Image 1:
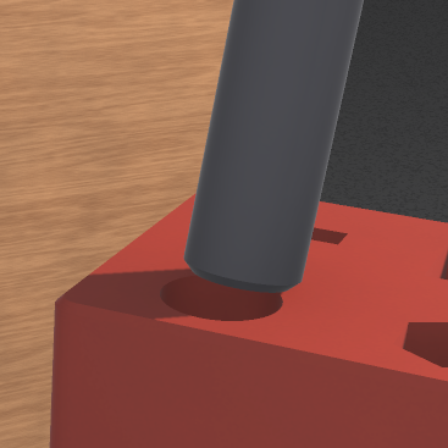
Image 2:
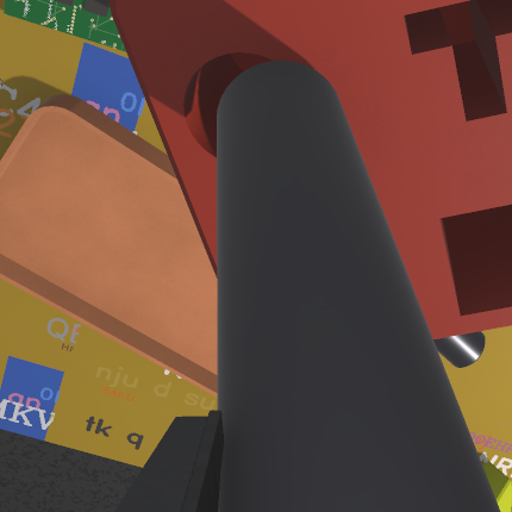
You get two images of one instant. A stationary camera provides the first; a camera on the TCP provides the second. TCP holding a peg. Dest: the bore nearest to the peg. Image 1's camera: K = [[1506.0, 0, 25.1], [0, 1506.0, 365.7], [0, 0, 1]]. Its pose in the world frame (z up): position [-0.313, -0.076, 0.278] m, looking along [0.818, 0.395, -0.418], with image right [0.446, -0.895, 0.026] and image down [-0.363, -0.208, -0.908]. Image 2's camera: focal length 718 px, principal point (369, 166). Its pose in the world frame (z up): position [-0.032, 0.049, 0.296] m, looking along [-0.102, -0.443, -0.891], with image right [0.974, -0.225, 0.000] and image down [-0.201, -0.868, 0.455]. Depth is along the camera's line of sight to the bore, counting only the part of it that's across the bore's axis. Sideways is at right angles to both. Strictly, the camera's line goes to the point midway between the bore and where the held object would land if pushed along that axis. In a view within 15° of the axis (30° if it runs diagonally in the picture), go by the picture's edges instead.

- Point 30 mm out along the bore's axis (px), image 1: (234, 138)

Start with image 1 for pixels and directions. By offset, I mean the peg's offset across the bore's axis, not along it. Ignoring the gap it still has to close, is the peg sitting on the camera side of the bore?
No

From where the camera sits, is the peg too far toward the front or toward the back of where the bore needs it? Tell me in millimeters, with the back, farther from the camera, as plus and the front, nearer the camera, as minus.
+5.5 mm
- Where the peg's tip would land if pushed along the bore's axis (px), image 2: (280, 111)

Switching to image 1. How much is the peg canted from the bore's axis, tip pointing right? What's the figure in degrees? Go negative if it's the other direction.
-6

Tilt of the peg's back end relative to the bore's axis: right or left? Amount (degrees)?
Right, 6°
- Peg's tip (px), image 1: (240, 278)
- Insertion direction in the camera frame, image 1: [-0.03, 0.91, 0.42]
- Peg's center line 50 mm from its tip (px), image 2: (311, 282)
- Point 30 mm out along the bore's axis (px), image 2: (214, 191)
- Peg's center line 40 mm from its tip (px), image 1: (285, 63)
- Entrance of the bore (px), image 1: (221, 297)
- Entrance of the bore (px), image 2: (245, 111)

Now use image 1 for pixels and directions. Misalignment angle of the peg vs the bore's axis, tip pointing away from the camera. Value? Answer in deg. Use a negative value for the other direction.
-9

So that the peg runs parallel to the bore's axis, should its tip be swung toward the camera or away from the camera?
Away
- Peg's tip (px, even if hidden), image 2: (279, 115)
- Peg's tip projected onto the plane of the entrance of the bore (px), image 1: (239, 287)
